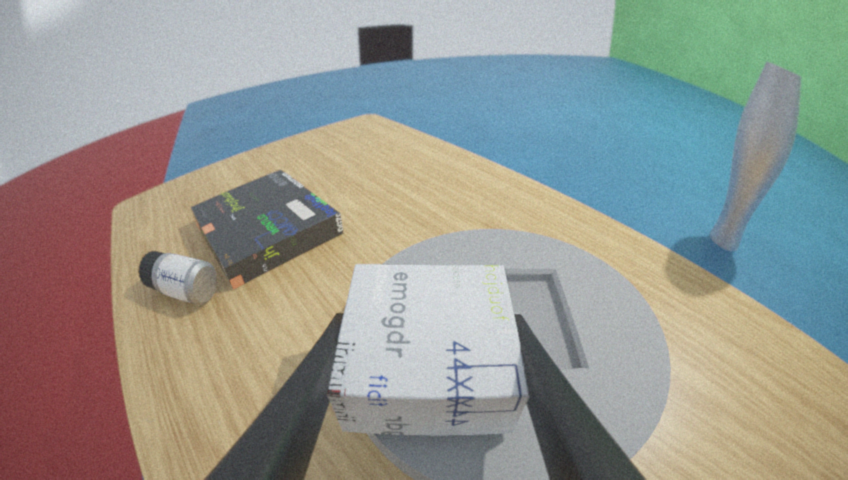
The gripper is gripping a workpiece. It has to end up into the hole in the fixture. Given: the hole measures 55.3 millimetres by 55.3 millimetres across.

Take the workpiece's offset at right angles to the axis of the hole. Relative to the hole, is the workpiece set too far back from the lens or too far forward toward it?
Too far forward toward the lens, 33.0 mm.

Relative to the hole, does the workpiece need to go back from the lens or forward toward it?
Back from the lens, 33.0 mm.

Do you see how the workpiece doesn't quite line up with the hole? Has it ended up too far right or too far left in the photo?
It's ended up too far left.
